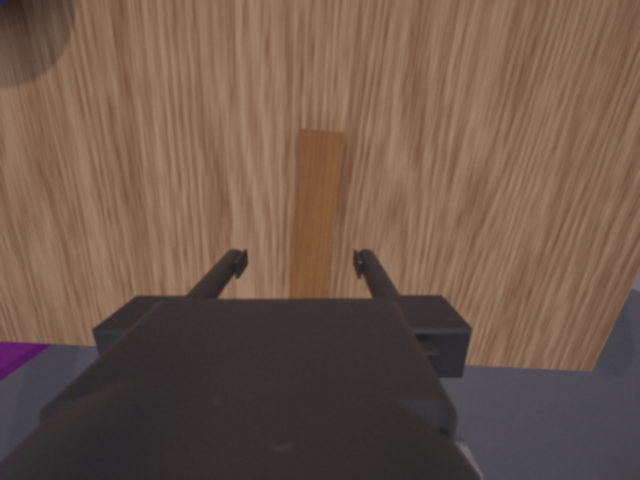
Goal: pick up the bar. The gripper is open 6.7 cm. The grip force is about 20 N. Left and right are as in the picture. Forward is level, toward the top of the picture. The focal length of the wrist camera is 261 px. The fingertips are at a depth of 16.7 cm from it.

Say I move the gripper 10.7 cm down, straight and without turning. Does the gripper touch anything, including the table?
Yes.

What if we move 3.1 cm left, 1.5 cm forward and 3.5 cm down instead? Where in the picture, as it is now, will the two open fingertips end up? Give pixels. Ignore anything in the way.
(215, 220) and (306, 220)

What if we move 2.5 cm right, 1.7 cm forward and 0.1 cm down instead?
(286, 229) and (393, 230)

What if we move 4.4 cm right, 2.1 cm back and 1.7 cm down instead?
(316, 275) and (408, 275)

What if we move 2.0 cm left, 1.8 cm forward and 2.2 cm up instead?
(197, 240) and (322, 240)
